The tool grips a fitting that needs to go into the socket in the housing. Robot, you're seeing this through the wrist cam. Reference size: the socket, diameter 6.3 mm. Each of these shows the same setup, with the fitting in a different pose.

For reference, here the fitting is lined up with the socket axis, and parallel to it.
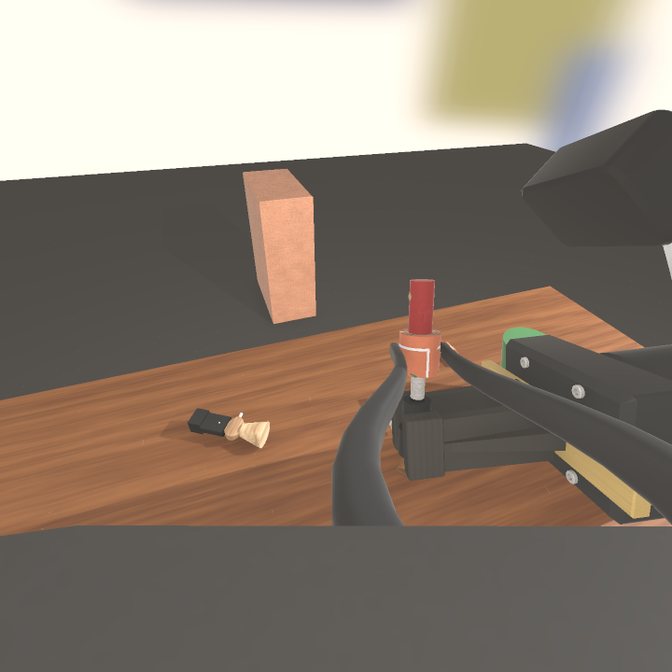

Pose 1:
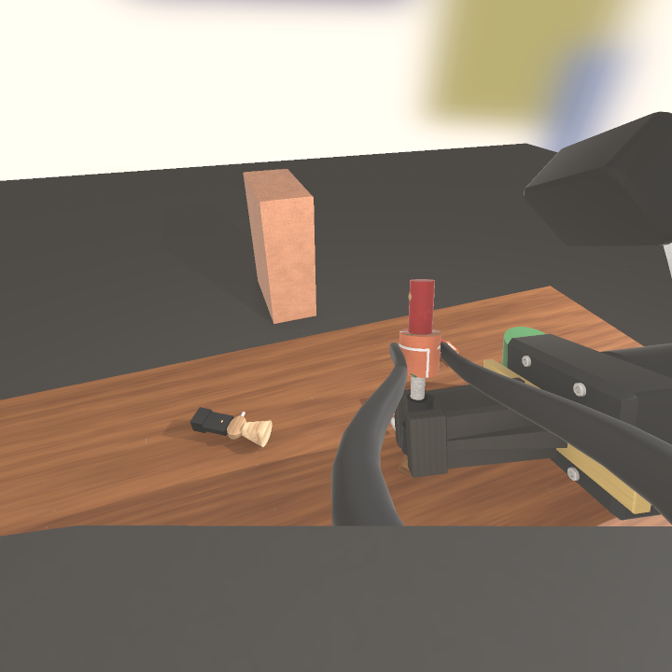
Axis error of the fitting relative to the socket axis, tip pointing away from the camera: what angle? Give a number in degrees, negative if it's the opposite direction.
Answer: 0
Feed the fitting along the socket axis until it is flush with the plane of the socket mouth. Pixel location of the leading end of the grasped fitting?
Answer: (417, 399)
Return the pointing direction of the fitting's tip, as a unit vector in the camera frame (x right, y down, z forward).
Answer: [0.01, 0.97, 0.24]
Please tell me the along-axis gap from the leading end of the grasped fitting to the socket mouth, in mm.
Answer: 1

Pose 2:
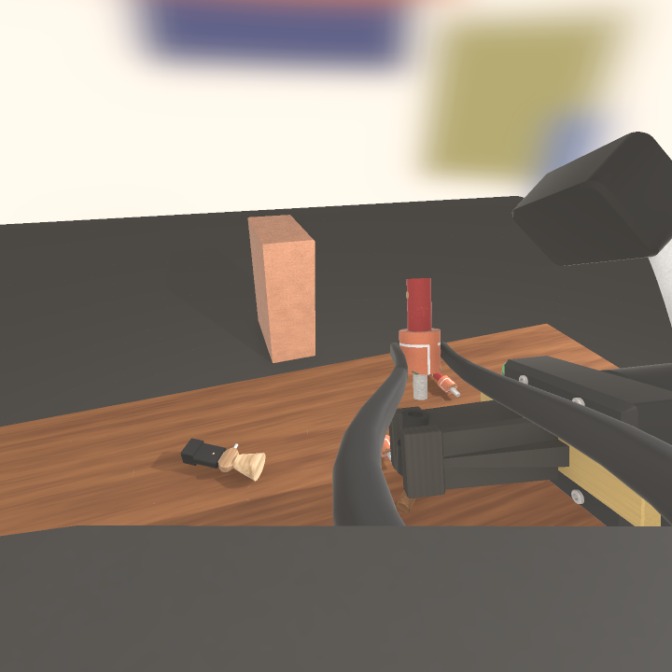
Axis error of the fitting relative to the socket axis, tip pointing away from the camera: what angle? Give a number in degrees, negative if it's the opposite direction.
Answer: 1
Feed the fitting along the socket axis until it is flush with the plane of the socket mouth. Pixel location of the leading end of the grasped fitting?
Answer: (420, 413)
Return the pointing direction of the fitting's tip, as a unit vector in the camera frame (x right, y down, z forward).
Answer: [0.04, 0.99, 0.13]
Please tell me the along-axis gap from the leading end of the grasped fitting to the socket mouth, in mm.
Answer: 7

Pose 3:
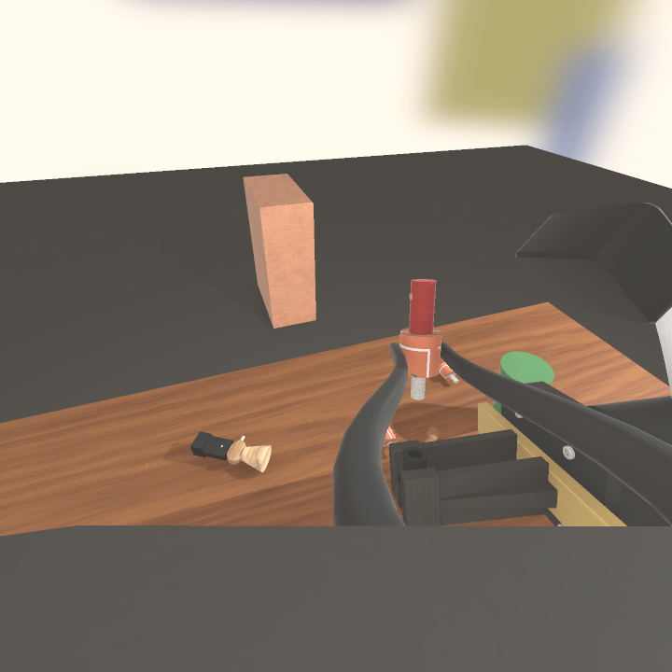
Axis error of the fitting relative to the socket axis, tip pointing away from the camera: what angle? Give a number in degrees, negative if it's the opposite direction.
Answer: 0
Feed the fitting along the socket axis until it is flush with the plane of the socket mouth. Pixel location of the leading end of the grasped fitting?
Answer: (414, 454)
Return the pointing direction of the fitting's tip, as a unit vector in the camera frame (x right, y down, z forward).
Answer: [0.01, 0.97, 0.25]
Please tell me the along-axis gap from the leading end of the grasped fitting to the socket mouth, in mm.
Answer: 26

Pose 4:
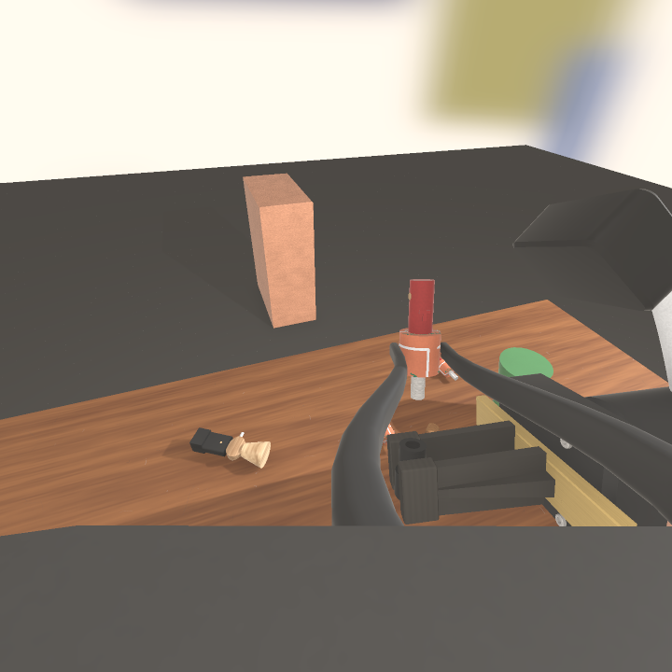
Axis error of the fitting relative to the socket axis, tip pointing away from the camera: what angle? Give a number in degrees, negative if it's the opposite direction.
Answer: -1
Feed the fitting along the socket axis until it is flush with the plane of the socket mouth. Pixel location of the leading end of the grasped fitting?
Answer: (415, 446)
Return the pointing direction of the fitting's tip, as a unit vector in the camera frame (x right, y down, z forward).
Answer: [0.01, 0.97, 0.23]
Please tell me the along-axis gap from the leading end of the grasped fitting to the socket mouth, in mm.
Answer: 22

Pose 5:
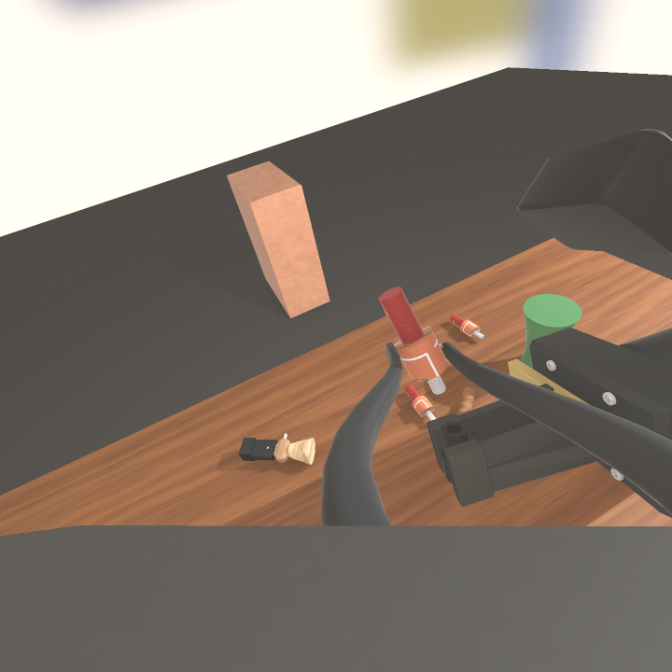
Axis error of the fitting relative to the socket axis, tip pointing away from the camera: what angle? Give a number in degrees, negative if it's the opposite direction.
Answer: 8
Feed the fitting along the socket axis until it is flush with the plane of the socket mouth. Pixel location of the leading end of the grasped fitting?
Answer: (446, 430)
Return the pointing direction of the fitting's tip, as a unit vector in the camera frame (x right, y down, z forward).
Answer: [0.49, 0.80, 0.35]
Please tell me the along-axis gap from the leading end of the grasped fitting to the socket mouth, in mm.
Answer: 19

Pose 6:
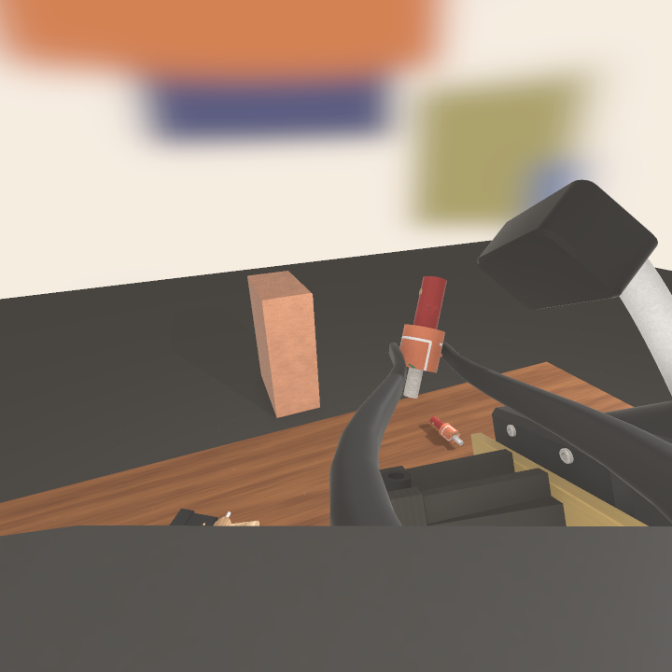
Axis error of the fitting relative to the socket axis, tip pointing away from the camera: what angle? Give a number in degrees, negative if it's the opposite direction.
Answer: -3
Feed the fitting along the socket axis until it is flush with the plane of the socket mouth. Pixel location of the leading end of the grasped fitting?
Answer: (415, 468)
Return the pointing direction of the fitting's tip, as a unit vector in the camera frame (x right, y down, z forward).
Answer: [-0.21, 0.98, -0.01]
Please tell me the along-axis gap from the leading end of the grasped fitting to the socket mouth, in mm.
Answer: 28

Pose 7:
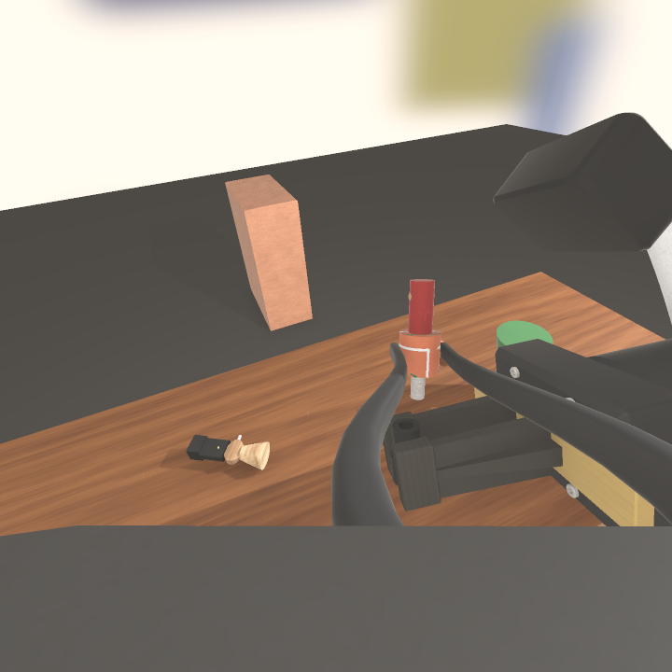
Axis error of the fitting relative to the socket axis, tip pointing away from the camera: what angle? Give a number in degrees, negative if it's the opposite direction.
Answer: -1
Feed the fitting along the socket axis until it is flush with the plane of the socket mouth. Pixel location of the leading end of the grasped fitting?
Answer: (418, 415)
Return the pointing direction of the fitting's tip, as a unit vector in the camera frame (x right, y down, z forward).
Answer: [0.01, 0.97, 0.24]
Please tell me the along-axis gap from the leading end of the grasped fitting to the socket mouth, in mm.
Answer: 8
